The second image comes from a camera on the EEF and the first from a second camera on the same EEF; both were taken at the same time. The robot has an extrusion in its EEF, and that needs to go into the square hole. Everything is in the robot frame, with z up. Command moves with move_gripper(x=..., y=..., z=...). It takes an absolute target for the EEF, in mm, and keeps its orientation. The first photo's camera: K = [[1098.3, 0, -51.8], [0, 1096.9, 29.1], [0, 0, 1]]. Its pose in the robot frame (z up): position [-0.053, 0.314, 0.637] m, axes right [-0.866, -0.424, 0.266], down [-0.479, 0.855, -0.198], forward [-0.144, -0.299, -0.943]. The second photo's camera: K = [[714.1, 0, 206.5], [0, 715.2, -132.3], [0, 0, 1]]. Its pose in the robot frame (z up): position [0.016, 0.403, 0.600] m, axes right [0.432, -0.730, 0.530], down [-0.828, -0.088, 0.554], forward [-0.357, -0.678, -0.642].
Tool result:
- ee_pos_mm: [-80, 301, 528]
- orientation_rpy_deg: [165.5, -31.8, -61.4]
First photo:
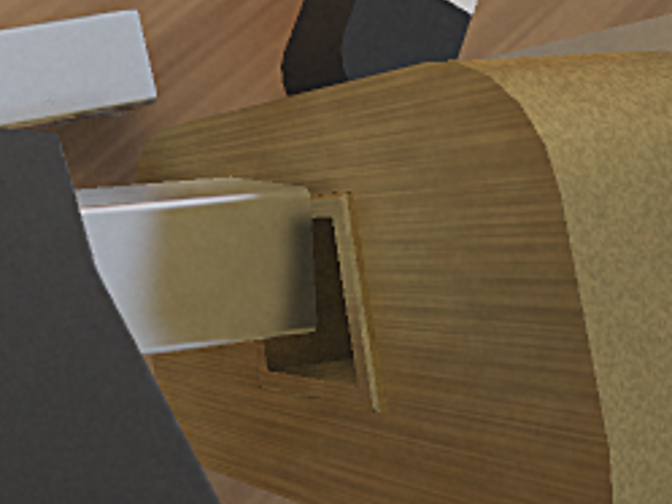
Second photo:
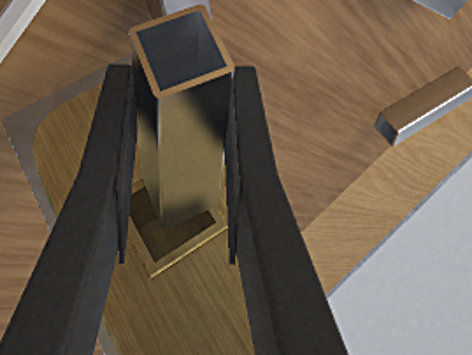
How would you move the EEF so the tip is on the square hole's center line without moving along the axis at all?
move_gripper(x=-83, y=305, z=531)
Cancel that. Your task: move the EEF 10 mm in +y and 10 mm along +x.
move_gripper(x=-70, y=311, z=528)
